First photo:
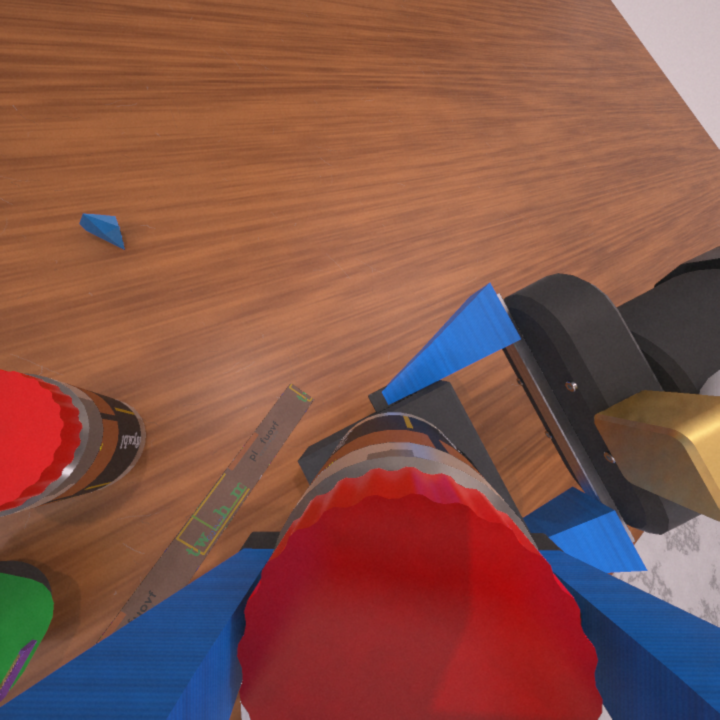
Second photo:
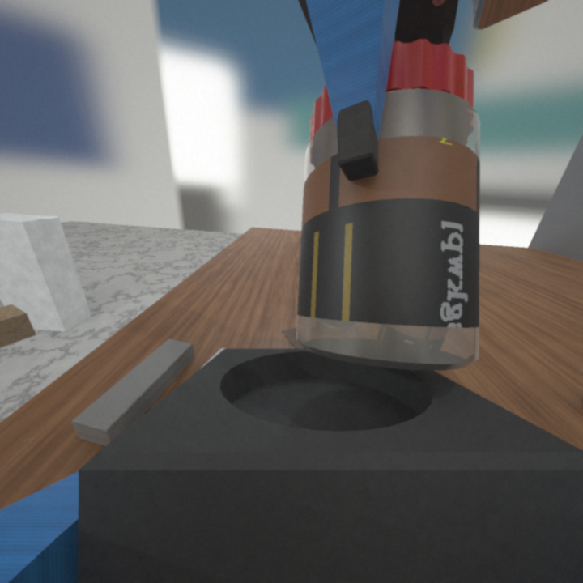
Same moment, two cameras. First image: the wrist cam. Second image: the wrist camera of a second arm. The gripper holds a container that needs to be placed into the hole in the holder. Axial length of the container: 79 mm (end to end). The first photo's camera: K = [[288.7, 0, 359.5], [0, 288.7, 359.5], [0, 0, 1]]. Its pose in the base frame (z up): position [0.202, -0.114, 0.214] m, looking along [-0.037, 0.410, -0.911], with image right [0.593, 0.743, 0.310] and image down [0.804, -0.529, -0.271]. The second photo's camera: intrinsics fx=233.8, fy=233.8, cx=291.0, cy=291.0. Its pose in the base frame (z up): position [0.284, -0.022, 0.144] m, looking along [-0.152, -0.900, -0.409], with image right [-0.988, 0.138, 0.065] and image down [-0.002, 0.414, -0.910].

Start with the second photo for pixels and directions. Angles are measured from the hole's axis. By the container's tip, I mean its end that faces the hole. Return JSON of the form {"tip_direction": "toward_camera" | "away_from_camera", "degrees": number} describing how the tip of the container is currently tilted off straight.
{"tip_direction": "toward_camera", "degrees": 3}
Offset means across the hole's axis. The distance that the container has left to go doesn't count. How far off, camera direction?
6 mm too far from the camera.
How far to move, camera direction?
6 mm toward the camera.
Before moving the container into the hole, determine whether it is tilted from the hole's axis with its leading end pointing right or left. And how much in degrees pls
2° left
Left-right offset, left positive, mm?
-18 mm
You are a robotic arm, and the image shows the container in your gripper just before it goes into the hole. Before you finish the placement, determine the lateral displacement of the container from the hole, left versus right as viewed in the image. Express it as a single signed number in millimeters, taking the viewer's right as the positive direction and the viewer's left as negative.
+18 mm
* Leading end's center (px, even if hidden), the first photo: (395, 476)
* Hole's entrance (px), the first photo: (416, 506)
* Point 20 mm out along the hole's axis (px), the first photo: (425, 532)
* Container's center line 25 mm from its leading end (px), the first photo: (396, 503)
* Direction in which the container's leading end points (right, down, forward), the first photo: [0.10, 0.05, 0.99]
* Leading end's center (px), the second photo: (376, 349)
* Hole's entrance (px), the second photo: (320, 374)
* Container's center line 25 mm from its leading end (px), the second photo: (378, 274)
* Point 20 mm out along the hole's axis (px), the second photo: (320, 313)
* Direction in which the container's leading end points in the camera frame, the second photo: [-0.05, 1.00, -0.05]
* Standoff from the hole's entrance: 8 mm
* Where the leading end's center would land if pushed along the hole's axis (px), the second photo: (376, 373)
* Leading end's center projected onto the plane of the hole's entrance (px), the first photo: (393, 469)
